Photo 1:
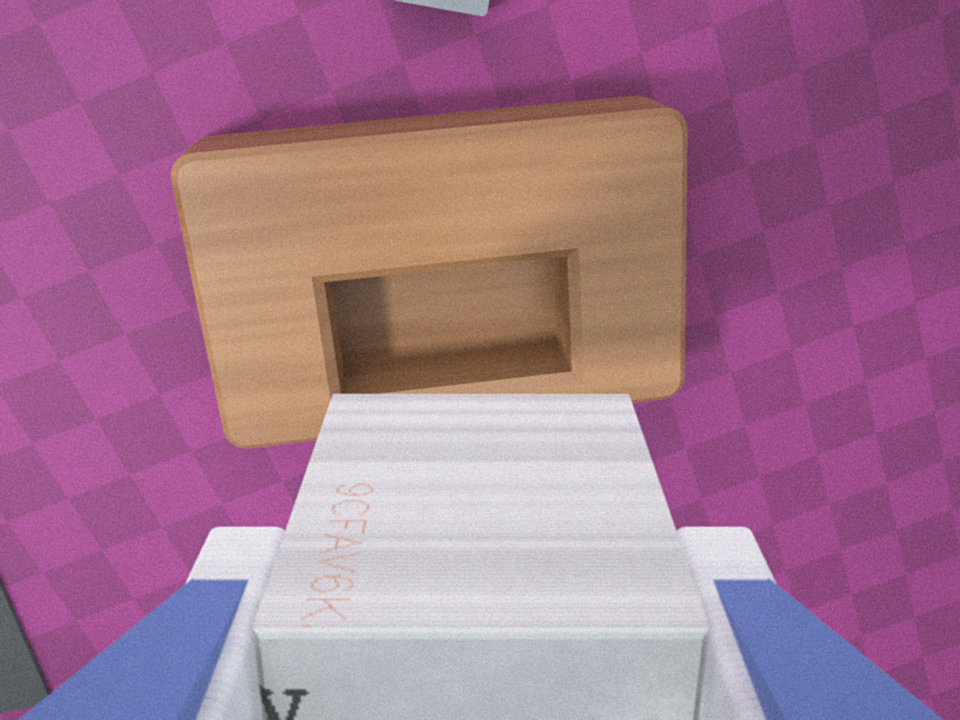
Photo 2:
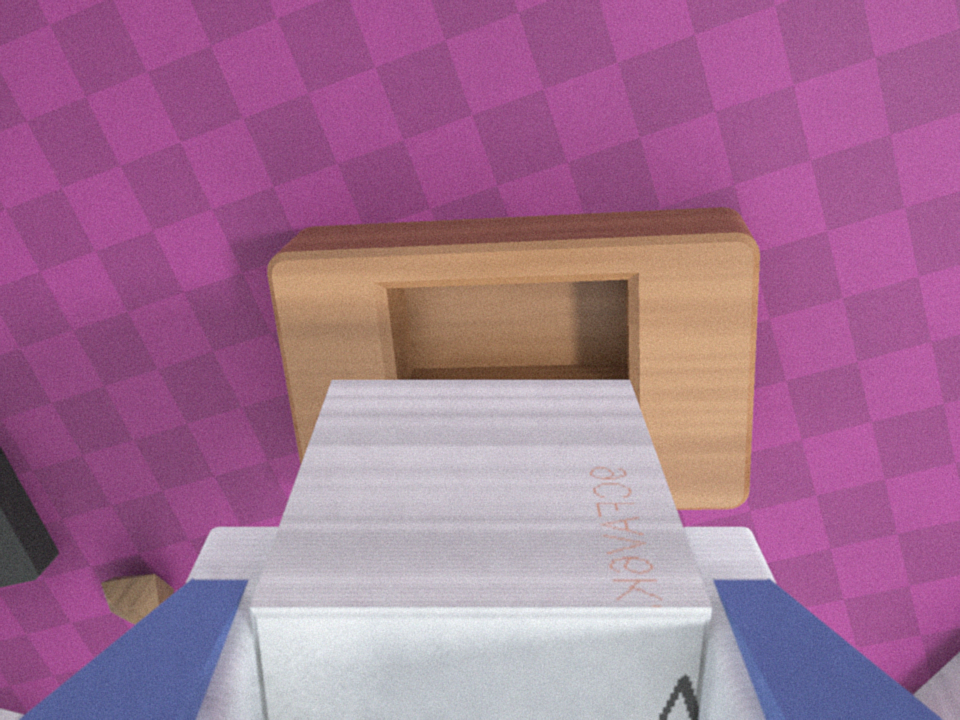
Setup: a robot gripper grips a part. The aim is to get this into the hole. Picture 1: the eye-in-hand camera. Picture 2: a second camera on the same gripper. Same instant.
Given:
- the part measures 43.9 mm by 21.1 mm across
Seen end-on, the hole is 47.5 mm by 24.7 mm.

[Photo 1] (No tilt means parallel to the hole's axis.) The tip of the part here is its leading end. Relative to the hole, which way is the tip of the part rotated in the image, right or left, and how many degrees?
Right, 6.3 degrees

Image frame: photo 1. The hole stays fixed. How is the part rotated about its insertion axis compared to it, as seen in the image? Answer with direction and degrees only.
clockwise 4.4 degrees

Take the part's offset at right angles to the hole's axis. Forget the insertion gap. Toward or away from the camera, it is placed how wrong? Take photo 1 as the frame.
Too far away from the camera

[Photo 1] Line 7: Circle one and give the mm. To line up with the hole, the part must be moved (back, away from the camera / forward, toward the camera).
Forward, toward the camera, 3 mm

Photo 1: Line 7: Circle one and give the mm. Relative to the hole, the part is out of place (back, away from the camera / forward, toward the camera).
Back, away from the camera, 3 mm
